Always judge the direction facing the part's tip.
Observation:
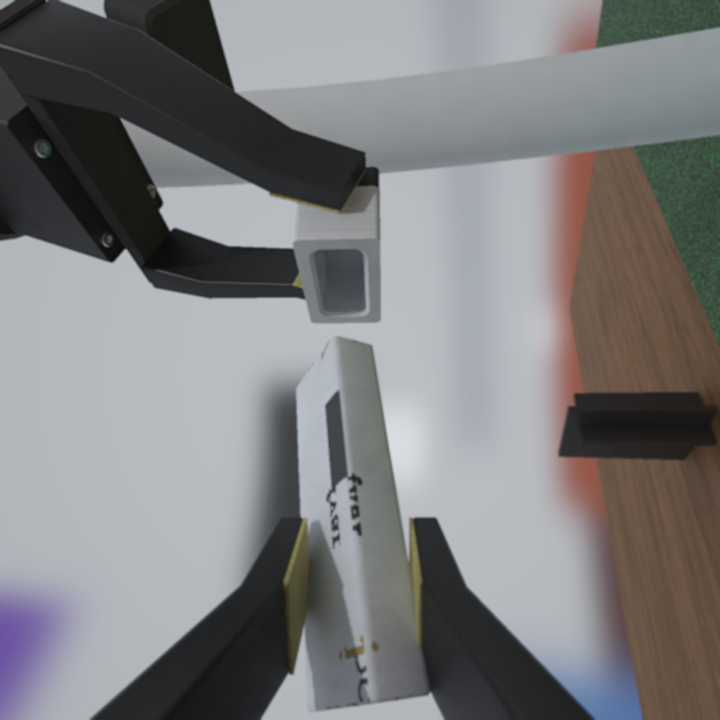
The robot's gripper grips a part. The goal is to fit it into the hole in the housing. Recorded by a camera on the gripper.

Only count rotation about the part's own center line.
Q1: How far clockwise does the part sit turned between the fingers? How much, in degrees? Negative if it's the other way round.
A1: -30
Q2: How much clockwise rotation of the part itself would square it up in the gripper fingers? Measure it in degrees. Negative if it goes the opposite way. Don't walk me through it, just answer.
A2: +30
